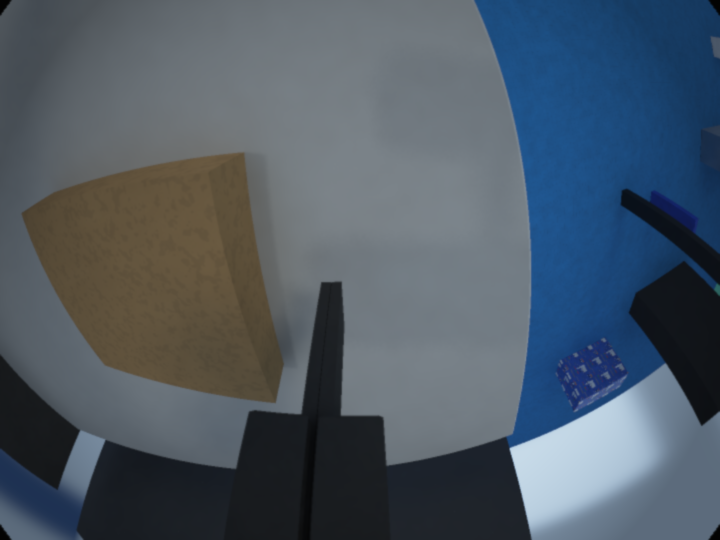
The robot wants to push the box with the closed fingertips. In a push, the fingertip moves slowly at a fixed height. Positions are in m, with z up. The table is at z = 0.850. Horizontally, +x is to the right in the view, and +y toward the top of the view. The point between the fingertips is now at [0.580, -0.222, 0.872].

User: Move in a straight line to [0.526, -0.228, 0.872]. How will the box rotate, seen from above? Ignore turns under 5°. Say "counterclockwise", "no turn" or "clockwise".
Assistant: no turn
